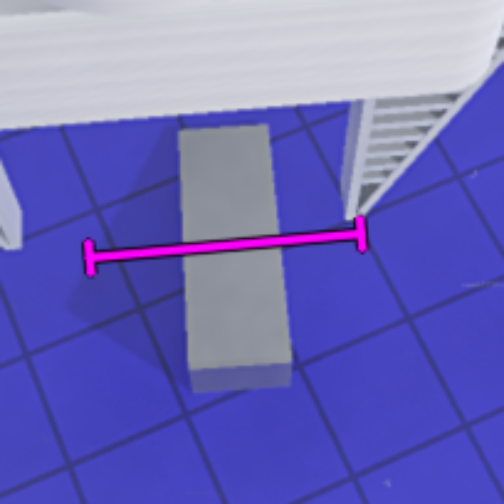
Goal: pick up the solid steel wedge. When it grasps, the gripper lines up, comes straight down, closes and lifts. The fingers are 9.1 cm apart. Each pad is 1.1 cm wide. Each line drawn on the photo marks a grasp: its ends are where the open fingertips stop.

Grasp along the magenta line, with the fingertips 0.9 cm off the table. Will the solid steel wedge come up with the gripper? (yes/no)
yes
